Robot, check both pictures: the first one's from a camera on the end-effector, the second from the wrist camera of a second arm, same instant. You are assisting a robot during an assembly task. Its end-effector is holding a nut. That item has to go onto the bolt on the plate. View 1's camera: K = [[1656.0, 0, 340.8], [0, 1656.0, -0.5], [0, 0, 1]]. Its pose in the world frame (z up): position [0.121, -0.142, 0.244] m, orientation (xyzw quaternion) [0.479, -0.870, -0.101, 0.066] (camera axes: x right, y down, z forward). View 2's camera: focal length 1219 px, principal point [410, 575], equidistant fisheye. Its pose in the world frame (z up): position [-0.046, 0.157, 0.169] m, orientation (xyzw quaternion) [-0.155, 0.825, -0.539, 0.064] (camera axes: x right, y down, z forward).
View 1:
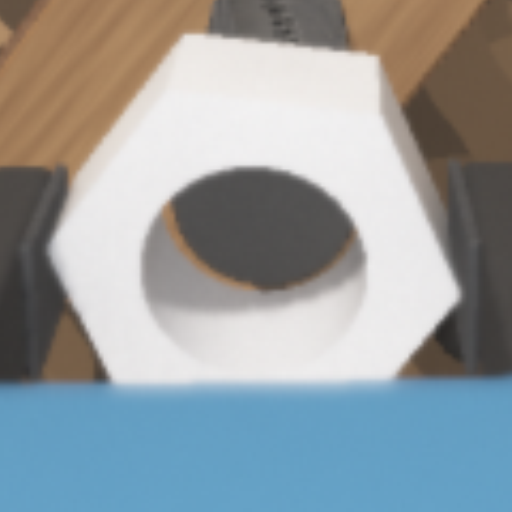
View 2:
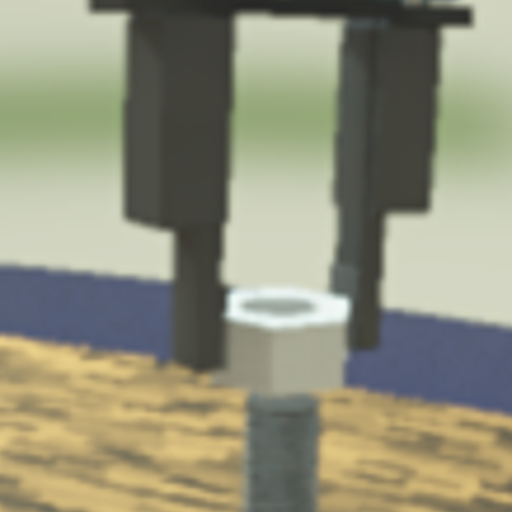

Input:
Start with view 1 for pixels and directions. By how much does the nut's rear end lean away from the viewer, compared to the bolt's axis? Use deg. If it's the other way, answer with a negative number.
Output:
2

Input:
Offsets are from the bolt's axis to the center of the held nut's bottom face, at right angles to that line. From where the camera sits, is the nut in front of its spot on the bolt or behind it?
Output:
in front
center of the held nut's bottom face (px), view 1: [263, 197]
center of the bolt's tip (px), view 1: [265, 200]
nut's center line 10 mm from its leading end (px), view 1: [257, 239]
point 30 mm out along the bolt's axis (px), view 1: [256, 327]
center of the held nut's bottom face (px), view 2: [277, 373]
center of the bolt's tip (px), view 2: [283, 399]
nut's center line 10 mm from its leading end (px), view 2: [278, 334]
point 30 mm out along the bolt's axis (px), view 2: [286, 278]
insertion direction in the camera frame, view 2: [-0.06, 0.91, 0.41]
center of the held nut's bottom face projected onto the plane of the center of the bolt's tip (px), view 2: [276, 397]
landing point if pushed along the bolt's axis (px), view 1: [264, 177]
